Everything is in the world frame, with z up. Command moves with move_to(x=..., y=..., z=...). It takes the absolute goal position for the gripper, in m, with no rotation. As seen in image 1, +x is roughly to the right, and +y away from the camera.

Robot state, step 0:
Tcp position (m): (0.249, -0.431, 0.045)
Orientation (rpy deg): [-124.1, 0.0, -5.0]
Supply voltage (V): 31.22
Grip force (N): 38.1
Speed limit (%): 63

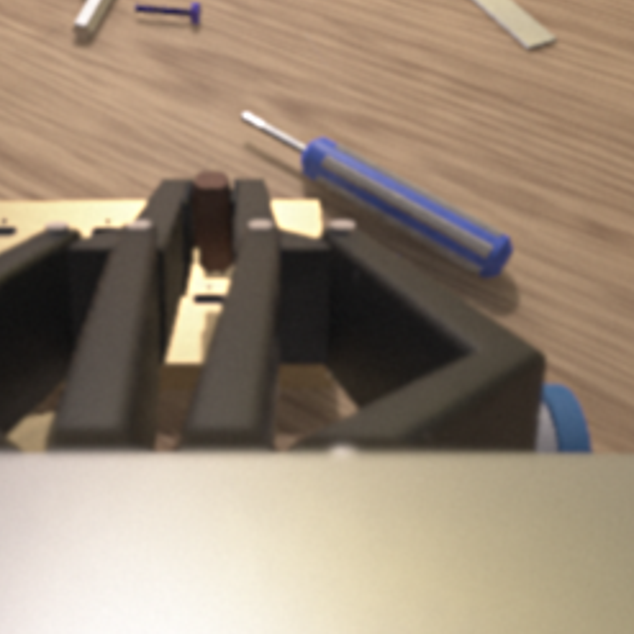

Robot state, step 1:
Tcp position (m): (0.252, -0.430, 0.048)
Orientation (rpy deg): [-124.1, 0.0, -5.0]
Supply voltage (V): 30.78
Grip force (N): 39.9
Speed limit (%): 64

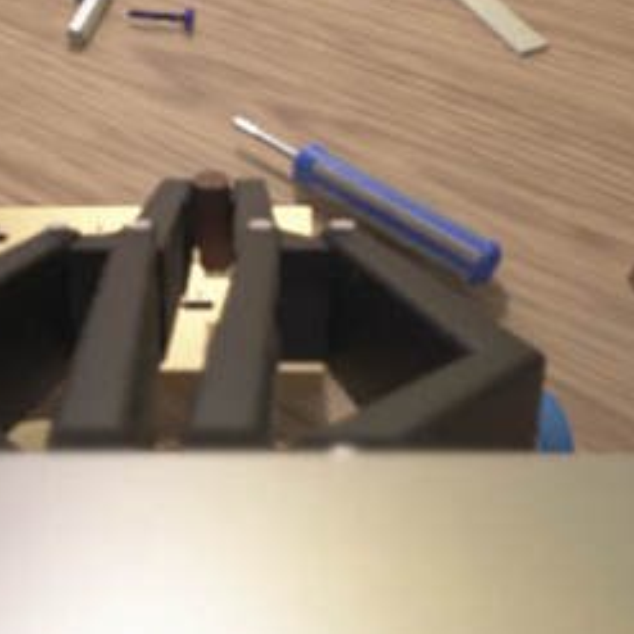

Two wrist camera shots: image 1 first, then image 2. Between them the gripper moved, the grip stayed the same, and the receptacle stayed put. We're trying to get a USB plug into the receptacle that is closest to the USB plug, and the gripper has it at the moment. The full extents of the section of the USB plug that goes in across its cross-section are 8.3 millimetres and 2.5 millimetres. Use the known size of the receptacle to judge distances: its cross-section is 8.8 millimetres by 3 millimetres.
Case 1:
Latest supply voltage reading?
30.78 V
